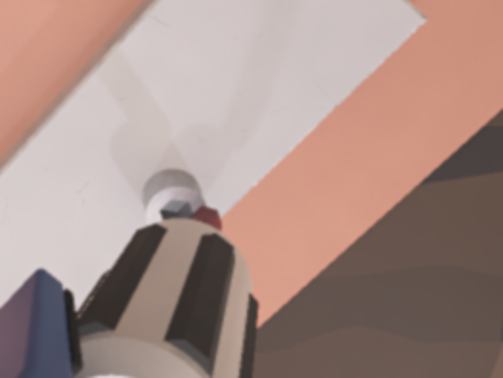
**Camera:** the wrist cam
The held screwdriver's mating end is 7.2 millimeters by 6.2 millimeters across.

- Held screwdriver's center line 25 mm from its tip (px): (194, 251)

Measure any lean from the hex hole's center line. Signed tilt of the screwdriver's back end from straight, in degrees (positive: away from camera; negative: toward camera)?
-17°

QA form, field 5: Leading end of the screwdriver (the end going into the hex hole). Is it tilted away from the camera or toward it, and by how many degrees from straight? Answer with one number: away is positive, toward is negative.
17°
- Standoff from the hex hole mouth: 2.1 mm
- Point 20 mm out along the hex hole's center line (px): (190, 260)

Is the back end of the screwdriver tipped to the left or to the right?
left

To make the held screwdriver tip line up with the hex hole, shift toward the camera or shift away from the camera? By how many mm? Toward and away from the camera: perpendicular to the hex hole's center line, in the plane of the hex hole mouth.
2.2 mm toward
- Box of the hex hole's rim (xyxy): [159, 199, 194, 229]

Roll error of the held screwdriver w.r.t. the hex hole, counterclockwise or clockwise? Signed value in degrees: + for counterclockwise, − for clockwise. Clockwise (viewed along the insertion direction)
-1
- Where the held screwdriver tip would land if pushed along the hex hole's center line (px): (204, 215)

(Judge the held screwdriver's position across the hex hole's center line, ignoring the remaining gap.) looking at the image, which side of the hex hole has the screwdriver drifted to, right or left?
right
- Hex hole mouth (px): (176, 214)
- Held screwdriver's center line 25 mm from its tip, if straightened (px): (227, 281)
